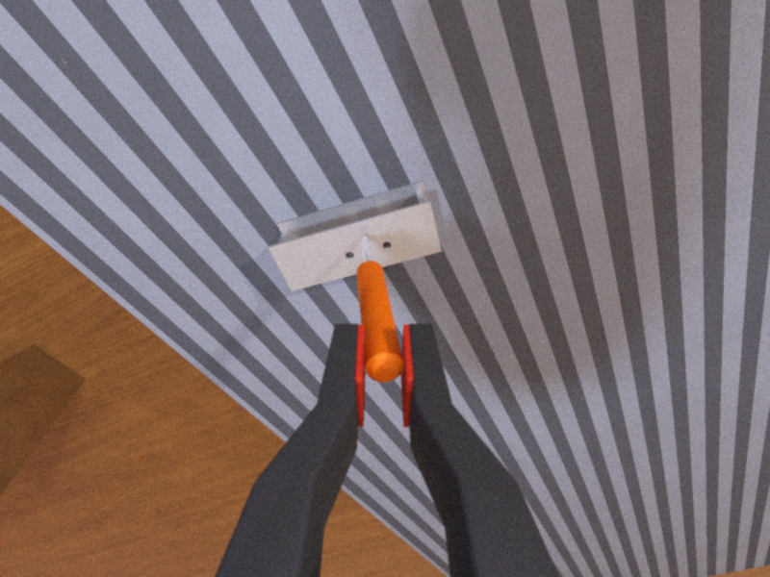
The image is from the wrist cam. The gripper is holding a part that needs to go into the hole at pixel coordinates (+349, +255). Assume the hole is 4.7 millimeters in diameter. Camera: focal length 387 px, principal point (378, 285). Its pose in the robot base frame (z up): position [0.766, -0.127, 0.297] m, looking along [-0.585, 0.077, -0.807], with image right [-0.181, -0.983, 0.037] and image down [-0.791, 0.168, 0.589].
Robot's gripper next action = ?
Swing the part's tail end 3° to the left and 6° away from the viewer, pivoting on its tip. Shift the part 7.1 mm to the left and 12.1 mm away from the viewer. Then push it straight in.
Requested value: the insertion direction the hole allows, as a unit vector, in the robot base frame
[0.00, 0.00, -1.00]
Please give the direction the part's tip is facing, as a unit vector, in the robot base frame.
[-0.09, 0.07, -0.99]
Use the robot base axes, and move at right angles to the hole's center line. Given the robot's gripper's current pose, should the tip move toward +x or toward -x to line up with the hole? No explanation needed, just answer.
-x
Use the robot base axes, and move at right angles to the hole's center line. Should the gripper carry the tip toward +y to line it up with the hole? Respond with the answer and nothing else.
Yes
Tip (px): (364, 235)
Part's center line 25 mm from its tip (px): (367, 257)
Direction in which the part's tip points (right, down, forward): [-0.09, -0.50, 0.86]
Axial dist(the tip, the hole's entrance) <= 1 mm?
Yes
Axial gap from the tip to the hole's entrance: 0.2 mm
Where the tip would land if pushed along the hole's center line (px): (364, 235)
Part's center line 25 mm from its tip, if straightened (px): (364, 262)
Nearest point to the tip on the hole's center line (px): (349, 255)
